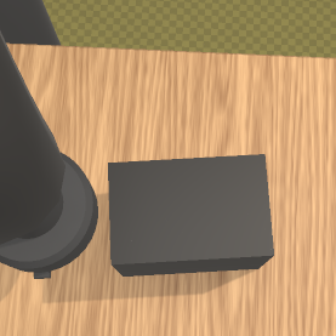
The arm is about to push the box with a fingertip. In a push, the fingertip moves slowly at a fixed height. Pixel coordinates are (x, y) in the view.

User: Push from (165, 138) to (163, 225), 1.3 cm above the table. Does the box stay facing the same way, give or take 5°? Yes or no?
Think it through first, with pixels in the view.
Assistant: In the view, it goes mostly down.
The center of mass is at (188, 219). Projected to the push's height, it's at (188, 227).
The push's line passes left of the center of mass.
Pushing down, left of the center of mass, turns it counterclockwise.
Answer: No
